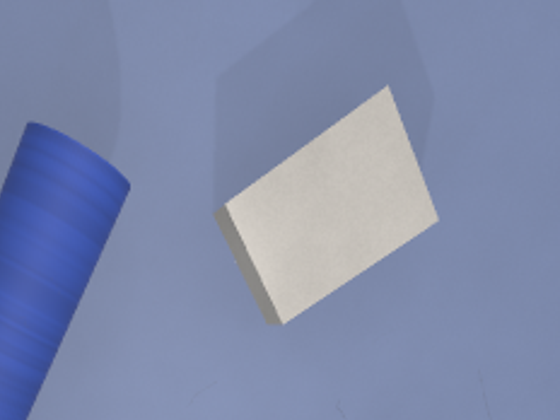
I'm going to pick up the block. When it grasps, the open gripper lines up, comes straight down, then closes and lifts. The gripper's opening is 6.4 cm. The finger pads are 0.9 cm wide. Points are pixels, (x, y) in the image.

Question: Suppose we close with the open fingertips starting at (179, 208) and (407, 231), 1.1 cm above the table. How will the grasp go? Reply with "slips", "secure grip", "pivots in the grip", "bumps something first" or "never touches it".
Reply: bumps something first
